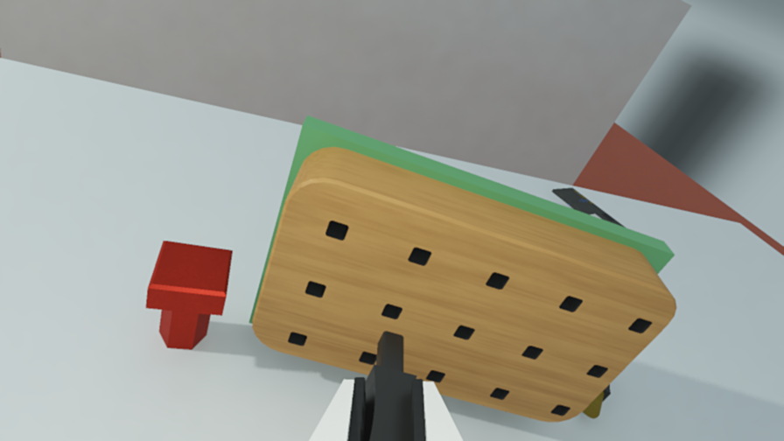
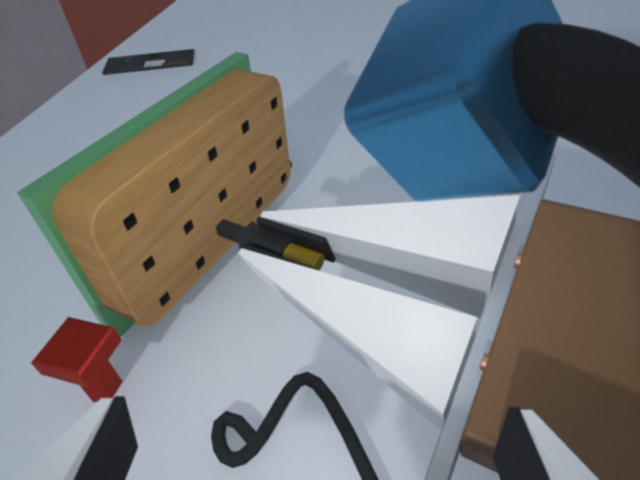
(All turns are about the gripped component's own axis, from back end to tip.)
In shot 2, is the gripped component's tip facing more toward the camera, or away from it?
away
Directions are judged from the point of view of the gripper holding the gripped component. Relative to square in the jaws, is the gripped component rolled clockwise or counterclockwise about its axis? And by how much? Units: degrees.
clockwise, 19 degrees
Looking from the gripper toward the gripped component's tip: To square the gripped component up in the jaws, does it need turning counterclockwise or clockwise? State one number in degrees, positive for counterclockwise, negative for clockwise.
19
